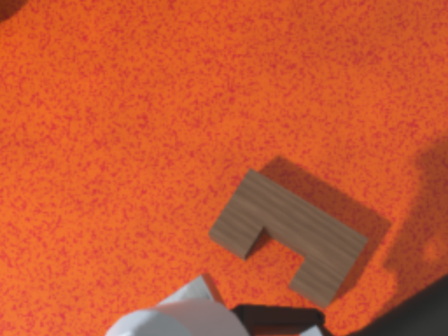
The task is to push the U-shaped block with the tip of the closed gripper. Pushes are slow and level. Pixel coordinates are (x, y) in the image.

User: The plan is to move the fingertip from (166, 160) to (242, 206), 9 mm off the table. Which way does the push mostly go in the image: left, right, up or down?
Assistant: right

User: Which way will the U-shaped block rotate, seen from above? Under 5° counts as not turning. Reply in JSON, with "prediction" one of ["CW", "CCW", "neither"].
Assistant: {"prediction": "neither"}
